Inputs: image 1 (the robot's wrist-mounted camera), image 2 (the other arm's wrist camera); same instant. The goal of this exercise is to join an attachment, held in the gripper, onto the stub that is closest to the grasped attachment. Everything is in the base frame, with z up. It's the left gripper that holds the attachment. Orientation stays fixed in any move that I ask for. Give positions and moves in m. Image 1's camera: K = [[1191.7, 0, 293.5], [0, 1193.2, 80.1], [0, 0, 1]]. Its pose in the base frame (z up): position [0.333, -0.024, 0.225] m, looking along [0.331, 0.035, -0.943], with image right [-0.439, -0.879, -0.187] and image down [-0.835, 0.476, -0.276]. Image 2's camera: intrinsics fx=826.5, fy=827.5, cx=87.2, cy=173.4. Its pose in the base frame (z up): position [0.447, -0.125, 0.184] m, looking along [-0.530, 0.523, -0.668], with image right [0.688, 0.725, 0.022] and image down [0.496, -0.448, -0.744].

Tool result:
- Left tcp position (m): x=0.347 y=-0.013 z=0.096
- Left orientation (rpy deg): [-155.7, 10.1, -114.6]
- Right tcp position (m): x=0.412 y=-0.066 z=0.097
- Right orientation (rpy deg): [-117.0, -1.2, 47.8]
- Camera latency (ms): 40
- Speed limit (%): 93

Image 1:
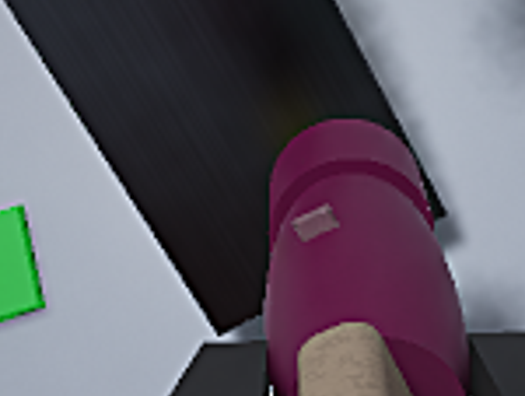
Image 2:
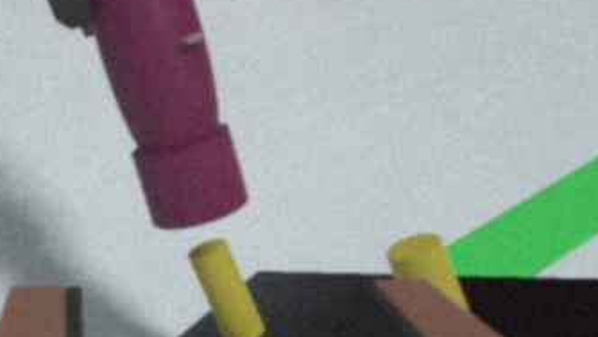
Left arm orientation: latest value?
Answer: [-155.7, 10.1, -114.6]
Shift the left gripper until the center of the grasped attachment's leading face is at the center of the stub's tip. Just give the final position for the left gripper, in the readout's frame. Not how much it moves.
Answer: x=0.347 y=-0.008 z=0.081
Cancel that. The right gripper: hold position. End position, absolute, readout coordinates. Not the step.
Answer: x=0.412 y=-0.066 z=0.097
